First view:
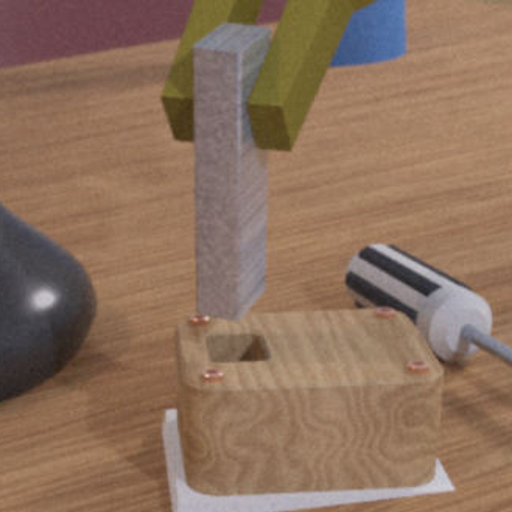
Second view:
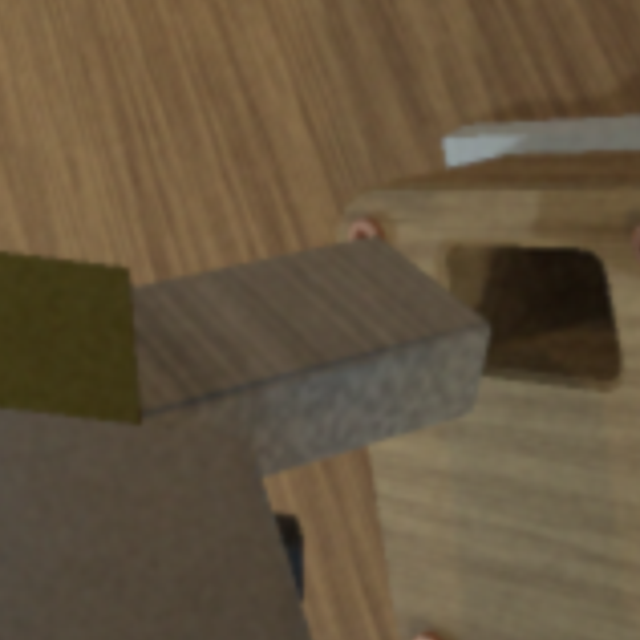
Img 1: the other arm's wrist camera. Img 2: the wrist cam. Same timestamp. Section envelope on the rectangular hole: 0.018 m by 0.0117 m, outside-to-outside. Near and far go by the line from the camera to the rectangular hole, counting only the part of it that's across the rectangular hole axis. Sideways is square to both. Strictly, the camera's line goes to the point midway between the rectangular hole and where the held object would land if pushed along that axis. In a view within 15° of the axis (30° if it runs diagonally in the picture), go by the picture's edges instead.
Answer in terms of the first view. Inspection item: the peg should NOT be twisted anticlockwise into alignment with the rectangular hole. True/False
False
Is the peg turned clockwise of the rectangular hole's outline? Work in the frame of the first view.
Yes.
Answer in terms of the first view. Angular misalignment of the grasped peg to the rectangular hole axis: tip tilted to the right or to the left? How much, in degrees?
0.4 deg left
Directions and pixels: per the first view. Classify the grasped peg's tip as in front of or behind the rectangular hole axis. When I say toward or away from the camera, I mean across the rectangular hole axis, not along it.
In front
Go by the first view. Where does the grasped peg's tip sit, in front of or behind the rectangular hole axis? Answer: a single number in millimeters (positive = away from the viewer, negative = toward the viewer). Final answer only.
-3.4
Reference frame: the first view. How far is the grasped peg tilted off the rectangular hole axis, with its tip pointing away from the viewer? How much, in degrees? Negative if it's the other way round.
8.7
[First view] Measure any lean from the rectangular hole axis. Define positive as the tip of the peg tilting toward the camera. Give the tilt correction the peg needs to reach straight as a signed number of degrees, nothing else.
8.7
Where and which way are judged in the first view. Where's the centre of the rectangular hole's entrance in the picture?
x=235, y=345
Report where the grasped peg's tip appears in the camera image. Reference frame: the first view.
x=231, y=300
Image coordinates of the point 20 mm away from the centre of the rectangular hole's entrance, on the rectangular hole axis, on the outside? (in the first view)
x=235, y=250
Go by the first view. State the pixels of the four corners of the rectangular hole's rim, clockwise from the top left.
x=203, y=331, x=257, y=329, x=268, y=359, x=210, y=361
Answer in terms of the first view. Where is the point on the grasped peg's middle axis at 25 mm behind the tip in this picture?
x=231, y=181
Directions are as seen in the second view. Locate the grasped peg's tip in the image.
x=420, y=320
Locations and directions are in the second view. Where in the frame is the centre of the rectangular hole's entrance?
x=523, y=310
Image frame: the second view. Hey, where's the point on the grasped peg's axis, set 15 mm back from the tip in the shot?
x=287, y=354
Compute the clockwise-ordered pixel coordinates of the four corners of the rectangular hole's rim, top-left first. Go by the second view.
x=437, y=244, x=597, y=250, x=621, y=385, x=457, y=365
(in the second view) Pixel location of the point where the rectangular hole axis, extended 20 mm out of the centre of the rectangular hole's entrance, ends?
x=382, y=360
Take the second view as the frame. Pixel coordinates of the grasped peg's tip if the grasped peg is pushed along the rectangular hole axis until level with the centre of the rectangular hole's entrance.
x=492, y=296
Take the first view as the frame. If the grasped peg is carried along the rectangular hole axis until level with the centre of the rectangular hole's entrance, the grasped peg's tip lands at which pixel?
x=231, y=351
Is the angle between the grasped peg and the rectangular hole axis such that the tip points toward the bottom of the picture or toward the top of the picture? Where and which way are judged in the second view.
Down
